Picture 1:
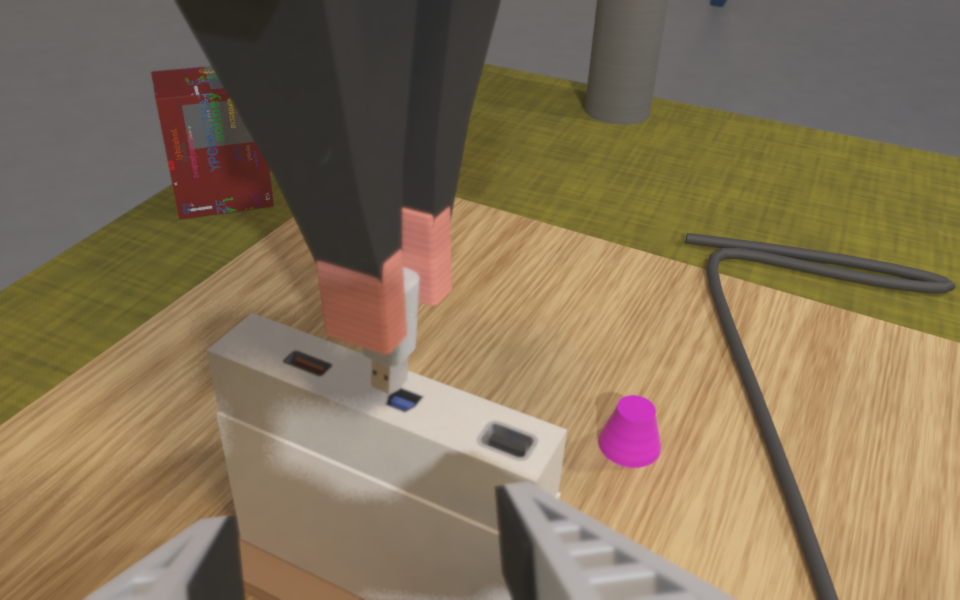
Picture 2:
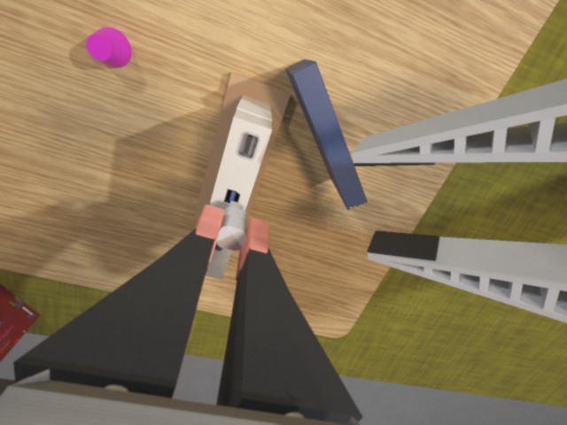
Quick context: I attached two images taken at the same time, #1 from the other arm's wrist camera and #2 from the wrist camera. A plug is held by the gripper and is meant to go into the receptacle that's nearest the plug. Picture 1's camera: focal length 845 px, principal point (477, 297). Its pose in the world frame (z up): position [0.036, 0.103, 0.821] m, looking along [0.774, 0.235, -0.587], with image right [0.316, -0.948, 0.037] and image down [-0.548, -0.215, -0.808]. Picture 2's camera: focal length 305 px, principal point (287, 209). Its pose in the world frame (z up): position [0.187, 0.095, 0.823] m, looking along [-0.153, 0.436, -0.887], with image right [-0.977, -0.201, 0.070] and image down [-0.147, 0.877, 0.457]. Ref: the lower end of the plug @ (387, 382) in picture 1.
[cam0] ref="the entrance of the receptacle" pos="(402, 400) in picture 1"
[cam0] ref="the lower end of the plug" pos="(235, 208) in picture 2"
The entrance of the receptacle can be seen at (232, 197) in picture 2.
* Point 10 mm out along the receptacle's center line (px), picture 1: (402, 372)
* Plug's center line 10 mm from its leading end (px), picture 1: (388, 355)
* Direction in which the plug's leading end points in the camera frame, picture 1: [-0.09, 0.78, 0.62]
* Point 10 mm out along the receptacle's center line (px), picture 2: (230, 204)
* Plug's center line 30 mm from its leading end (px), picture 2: (231, 233)
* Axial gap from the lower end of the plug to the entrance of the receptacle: 7.5 mm
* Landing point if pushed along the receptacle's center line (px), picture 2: (236, 202)
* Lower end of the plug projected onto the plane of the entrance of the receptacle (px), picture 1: (388, 403)

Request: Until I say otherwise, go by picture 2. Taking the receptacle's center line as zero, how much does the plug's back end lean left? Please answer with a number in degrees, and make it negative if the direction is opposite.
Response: -1

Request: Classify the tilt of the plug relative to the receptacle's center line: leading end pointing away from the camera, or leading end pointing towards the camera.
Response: Away

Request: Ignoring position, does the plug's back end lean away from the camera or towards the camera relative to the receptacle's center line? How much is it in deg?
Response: Towards, 4°

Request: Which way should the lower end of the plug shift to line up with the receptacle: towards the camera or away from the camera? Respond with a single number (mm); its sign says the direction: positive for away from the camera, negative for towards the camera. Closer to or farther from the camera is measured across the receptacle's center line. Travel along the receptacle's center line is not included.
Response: -3.1

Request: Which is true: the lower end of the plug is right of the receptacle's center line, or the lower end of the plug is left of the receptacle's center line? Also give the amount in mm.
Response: Right, 2.8 mm

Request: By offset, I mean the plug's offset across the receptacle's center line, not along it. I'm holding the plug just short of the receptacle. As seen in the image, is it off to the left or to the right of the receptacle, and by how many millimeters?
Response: To the right, 2.8 mm
